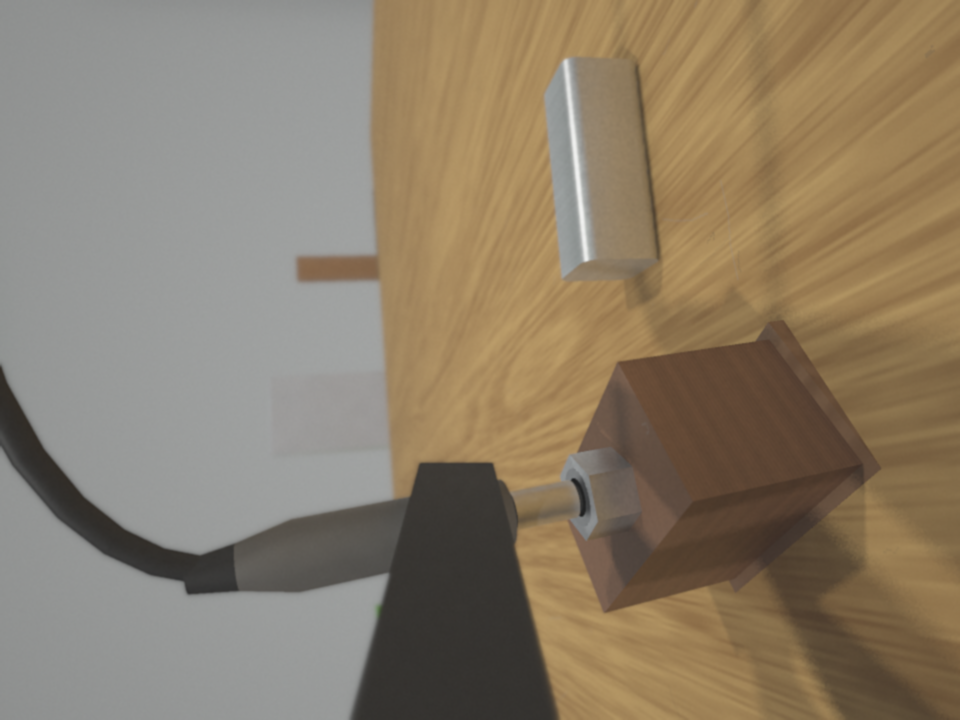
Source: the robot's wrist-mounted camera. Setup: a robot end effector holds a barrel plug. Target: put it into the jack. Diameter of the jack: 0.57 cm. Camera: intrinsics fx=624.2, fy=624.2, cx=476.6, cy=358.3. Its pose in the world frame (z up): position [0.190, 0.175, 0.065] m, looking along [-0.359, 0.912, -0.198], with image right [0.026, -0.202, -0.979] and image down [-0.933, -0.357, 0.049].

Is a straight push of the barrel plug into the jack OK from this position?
Yes. It's lined up and straight, so push it straight in.
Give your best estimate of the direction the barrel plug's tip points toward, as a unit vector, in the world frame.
[0.05, 0.09, -0.99]
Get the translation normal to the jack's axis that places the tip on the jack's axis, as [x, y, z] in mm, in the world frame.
[0.0, 0.1, 0.0]
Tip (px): (576, 497)
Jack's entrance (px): (577, 497)
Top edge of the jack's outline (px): (573, 477)
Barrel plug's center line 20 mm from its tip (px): (444, 524)
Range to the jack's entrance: 9.5 cm
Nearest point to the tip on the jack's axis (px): (576, 497)
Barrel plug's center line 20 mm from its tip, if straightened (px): (444, 525)
